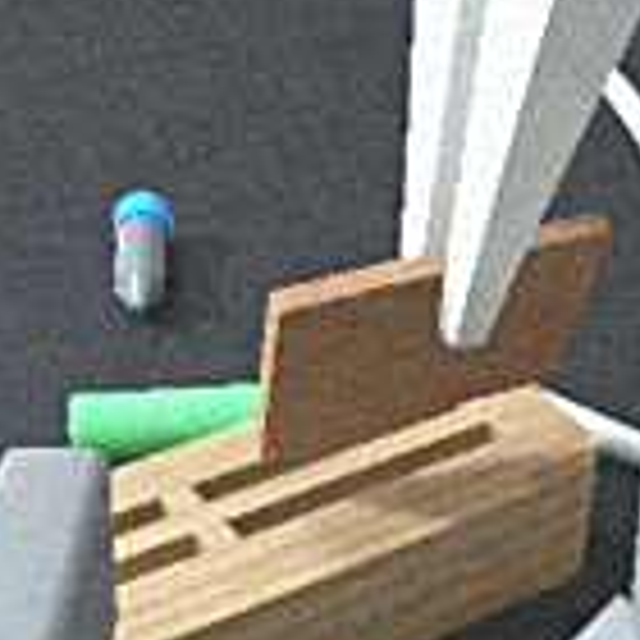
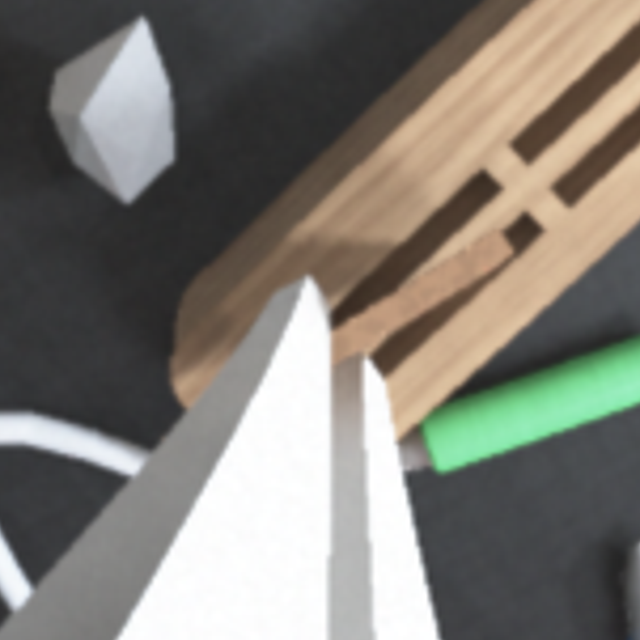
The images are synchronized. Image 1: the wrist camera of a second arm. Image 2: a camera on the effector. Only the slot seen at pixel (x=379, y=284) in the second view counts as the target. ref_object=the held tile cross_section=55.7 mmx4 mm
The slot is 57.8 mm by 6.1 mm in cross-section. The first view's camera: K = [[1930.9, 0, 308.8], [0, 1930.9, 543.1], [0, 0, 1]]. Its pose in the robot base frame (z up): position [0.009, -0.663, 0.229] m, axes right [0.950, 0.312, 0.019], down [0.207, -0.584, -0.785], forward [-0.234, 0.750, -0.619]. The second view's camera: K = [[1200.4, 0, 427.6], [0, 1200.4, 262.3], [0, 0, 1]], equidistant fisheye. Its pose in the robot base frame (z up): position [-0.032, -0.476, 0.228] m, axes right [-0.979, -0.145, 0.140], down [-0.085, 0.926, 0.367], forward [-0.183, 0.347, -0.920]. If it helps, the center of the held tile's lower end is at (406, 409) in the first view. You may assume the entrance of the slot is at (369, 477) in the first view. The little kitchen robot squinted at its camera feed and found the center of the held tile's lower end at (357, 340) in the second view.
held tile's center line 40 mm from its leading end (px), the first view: (438, 281)
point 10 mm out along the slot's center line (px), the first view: (371, 431)
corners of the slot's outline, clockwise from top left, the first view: (222, 521), (487, 420), (508, 436), (241, 539)
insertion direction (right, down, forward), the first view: [-0.02, 0.79, 0.62]
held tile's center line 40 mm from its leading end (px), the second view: (338, 345)
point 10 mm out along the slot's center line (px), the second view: (385, 306)
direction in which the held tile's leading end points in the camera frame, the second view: [0.01, 0.05, 1.00]
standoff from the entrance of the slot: 11.8 mm
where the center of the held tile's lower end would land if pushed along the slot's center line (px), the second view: (351, 313)
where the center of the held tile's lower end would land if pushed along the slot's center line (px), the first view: (402, 463)
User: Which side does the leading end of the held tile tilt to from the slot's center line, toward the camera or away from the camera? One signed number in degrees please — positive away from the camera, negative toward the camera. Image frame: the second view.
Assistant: 25.6
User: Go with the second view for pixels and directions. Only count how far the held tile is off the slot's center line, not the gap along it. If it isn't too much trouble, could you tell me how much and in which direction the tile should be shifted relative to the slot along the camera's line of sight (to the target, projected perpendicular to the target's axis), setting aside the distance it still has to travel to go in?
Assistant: 4.3 mm toward the camera
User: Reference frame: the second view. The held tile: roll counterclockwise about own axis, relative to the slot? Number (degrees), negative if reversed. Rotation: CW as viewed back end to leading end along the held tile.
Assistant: -12.9
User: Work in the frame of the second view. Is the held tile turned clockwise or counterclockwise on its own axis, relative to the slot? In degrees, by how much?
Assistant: clockwise, 12.9°
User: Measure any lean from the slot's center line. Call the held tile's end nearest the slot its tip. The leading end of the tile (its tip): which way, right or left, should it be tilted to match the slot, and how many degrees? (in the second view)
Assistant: Left, 3.2°
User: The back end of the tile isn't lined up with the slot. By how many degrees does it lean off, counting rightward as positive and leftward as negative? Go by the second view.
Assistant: -3.2°
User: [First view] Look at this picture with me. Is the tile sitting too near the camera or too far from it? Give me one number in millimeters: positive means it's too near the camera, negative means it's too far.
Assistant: -4.8 mm
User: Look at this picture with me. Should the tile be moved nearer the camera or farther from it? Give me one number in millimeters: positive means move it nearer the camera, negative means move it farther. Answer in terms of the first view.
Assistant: +4.8 mm
